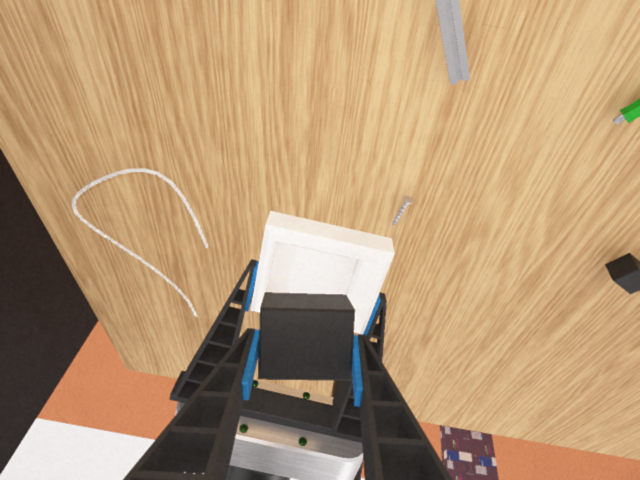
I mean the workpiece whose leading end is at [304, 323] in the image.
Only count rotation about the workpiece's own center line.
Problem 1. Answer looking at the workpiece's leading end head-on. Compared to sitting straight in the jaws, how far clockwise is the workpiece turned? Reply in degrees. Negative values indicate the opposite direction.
1
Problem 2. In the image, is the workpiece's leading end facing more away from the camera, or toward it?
away
